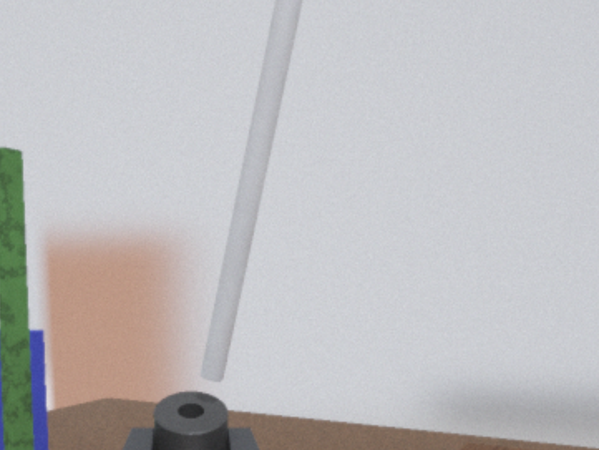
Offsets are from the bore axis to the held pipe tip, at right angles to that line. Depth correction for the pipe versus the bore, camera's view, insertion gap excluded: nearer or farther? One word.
nearer

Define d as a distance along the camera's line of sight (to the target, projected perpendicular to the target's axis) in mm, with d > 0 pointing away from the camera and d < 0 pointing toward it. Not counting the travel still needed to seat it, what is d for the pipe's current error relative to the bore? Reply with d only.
4

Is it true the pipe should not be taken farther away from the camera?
Yes

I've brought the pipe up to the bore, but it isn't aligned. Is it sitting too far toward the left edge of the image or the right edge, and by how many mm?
The right edge, 5 mm

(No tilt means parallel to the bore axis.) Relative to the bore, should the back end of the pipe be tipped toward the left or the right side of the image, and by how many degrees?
Toward the left side, 10.3 degrees

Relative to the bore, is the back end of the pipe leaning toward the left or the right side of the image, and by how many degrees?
Toward the right side, 10.3 degrees

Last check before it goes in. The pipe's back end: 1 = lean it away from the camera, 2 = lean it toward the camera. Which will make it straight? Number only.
2

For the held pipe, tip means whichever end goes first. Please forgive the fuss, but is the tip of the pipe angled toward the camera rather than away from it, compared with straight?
Yes
